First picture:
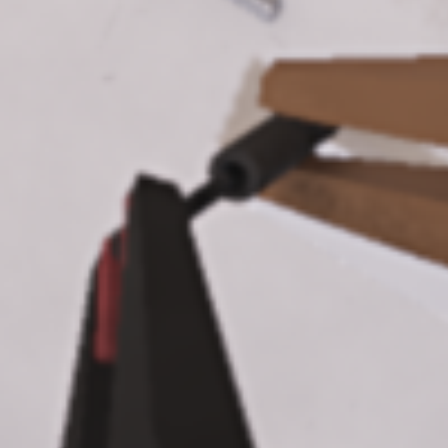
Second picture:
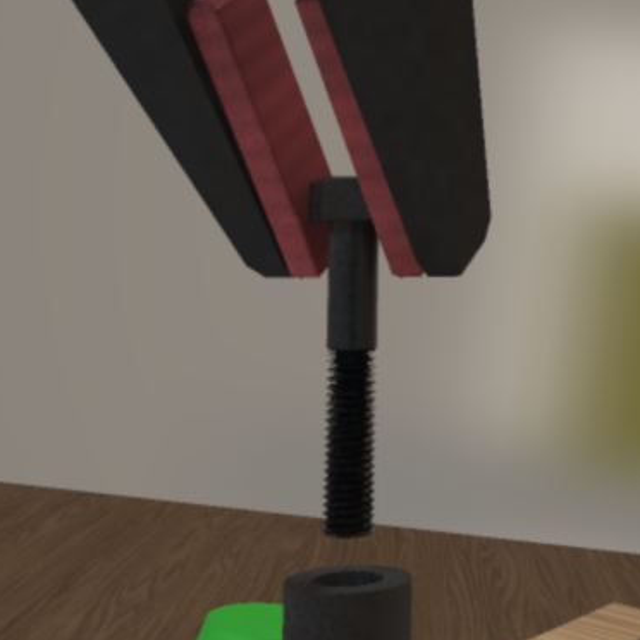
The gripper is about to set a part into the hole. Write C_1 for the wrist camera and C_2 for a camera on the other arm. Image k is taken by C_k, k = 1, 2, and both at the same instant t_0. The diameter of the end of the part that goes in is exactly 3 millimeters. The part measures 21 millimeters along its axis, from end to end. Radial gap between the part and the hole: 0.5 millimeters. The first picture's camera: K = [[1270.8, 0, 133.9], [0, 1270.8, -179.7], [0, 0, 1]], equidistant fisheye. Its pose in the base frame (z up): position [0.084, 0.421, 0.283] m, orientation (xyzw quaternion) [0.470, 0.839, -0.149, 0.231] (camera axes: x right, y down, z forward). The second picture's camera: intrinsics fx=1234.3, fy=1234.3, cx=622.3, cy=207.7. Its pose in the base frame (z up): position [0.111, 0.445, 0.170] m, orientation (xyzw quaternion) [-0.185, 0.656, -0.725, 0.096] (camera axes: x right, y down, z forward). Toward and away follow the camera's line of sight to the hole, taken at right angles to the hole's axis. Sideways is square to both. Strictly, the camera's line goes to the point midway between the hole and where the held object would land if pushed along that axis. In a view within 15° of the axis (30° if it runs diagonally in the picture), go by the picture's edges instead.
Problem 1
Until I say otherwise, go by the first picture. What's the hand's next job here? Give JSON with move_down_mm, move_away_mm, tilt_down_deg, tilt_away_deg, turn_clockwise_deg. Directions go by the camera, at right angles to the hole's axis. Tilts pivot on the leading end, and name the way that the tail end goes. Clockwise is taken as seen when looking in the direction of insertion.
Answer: {"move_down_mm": -0.1, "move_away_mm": 0.0, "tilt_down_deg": 0, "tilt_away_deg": 0, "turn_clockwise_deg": 0}
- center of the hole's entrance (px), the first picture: (233, 176)
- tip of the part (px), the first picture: (223, 183)
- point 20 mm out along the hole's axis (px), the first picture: (143, 239)
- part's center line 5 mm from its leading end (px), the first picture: (202, 198)
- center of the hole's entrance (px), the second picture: (348, 578)
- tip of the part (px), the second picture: (348, 533)
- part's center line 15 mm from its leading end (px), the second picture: (353, 273)
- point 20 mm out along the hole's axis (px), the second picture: (352, 232)
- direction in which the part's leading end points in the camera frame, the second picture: [0.00, 1.00, -0.07]
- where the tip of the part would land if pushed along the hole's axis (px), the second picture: (347, 578)
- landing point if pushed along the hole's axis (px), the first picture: (233, 176)
